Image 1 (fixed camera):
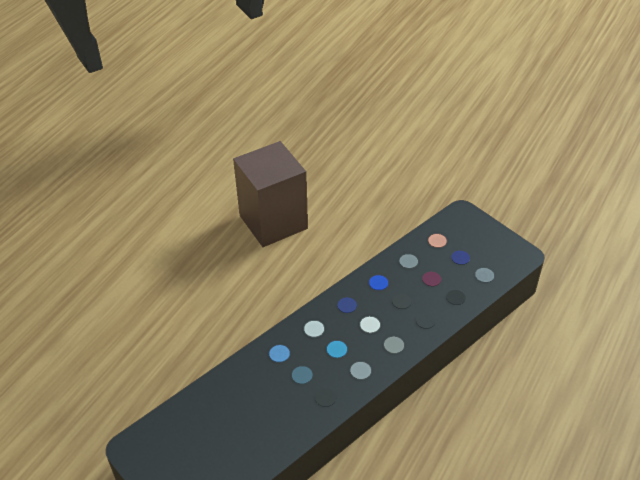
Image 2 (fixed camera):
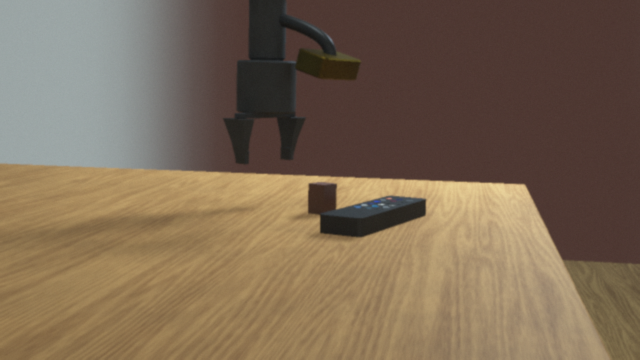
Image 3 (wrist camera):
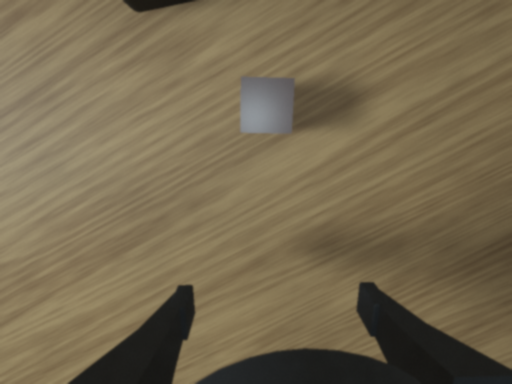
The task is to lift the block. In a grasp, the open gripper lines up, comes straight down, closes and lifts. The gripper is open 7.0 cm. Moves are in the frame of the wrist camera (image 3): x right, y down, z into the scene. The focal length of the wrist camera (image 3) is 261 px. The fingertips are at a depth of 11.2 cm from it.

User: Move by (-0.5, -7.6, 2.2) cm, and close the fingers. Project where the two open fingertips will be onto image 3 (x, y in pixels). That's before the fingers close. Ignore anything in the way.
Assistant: (194, 133) and (330, 132)

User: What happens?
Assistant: It's held firmly, and lifts cleanly.

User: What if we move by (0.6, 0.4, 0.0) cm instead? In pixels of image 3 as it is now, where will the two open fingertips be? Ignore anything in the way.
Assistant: (208, 309) and (370, 306)

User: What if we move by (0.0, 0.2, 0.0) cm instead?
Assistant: (193, 304) and (356, 302)
